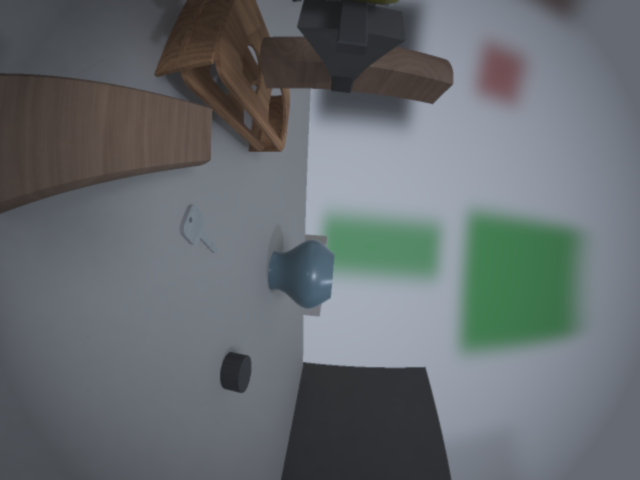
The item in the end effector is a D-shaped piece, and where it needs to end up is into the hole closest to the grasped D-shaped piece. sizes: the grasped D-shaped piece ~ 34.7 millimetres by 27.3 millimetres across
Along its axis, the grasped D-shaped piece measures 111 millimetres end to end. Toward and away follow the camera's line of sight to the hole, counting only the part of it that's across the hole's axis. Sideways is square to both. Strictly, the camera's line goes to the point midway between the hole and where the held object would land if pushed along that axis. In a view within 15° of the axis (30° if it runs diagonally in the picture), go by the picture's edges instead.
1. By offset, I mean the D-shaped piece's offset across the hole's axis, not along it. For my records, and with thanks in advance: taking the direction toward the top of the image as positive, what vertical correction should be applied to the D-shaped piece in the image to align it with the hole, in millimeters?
-4 mm

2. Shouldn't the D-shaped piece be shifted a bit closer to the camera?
No

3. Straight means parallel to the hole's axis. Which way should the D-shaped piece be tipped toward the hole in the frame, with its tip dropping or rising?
dropping

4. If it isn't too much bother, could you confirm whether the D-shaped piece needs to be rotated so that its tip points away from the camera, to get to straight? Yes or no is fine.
Yes

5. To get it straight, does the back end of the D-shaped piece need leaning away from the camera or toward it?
Toward the camera

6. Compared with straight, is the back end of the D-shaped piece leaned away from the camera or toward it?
Away from the camera
